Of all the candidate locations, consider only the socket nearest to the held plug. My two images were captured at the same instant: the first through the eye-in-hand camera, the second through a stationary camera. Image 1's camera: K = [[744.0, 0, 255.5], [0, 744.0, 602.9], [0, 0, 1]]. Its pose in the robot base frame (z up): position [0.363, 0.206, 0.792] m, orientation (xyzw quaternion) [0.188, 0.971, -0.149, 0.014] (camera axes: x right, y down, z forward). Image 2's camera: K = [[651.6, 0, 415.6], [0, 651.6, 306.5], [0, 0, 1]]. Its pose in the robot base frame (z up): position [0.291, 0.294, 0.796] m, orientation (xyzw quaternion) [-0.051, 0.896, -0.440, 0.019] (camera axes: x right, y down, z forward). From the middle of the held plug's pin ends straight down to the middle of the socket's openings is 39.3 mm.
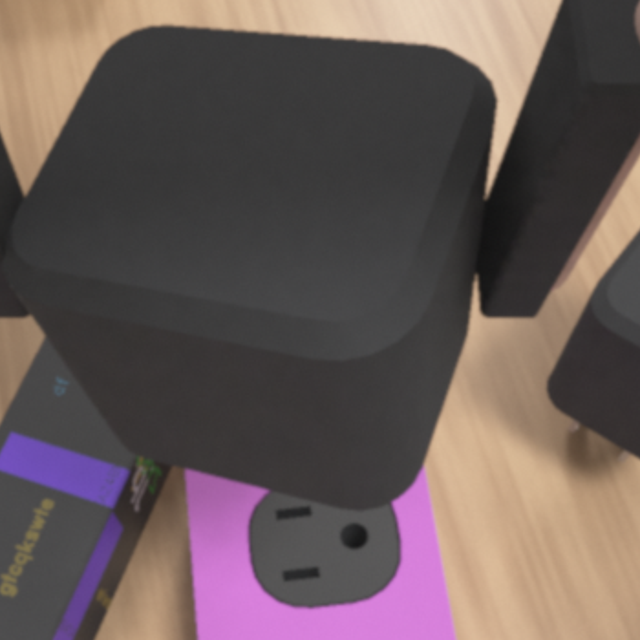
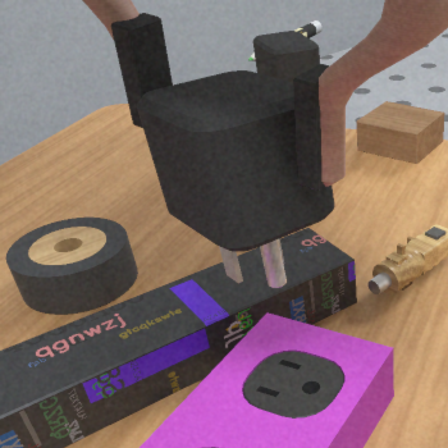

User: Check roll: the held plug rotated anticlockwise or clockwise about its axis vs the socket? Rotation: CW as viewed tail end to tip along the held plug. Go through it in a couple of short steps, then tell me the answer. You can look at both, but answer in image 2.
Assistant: Across its tip, its midline runs from [242, 287] to [288, 266]
Matched to the socket, that would run from [250, 290] to [280, 263]
So it's rolled about 26° clockwise
Answer: Clockwise
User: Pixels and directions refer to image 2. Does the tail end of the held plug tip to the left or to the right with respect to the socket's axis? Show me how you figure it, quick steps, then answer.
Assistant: Tip at [266, 276]
30 mm back along its center line: [241, 168]
If it were straight, that would be at [249, 172]
The difference has a component of 7.3 px to the left
At about 4.32 px/mm, that's 7.3 / 4.32 = 1.7 mm
Its tail end leans asin(1.7 / 30) = 3° that way, so its tip points to the right
Answer: Left
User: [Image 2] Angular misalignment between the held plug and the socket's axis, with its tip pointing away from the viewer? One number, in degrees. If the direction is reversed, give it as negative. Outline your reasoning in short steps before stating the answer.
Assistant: If it were straight, the held plug would be seen about 56° from end-on
It's seen about 61° from end-on
Its tail end leans 61 - 56 = 5° away from the viewer, so its tip points toward the viewer
Answer: -5
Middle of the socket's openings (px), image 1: [323, 539]
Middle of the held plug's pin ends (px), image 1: [306, 451]
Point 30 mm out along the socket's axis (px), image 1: [324, 468]
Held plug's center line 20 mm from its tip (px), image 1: [285, 366]
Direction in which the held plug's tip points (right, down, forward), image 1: [0.18, 0.31, 0.93]
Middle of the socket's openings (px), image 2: [294, 382]
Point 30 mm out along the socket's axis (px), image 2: [282, 303]
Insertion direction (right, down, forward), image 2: [-0.01, 0.79, 0.61]
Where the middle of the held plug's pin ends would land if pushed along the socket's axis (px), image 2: [282, 383]
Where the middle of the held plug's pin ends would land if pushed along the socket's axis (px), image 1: [310, 549]
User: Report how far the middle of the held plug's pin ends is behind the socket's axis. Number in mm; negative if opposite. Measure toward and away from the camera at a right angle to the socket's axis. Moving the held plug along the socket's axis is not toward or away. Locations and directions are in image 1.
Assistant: -2.0
